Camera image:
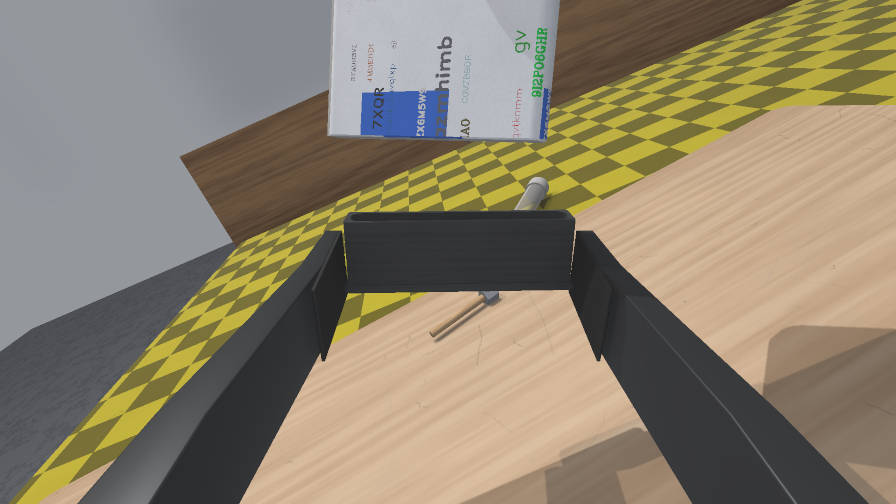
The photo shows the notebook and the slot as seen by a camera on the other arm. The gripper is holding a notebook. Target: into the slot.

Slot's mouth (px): (459, 215)
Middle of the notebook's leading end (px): (426, 139)
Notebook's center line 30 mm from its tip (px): (433, 27)
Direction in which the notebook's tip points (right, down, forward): [-0.07, 0.99, 0.14]
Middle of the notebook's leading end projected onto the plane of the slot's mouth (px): (428, 226)
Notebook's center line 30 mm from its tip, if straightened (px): (424, 22)
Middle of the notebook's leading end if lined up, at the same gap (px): (459, 133)
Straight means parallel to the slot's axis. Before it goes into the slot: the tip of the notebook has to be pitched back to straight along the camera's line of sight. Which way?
Away from the lens
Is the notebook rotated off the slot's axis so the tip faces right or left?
Left
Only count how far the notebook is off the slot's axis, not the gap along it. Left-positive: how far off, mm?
9.6 mm
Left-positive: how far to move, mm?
-9.6 mm
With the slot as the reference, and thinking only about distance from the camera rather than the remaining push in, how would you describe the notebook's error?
Closer to the camera than the target
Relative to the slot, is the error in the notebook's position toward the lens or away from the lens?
Toward the lens
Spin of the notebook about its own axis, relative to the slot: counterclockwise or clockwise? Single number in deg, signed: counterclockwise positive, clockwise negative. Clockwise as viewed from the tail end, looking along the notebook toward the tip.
-31.3
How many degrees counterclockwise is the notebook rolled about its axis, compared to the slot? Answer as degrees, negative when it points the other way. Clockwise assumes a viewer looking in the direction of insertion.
-31.3
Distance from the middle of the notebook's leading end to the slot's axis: 14.8 mm
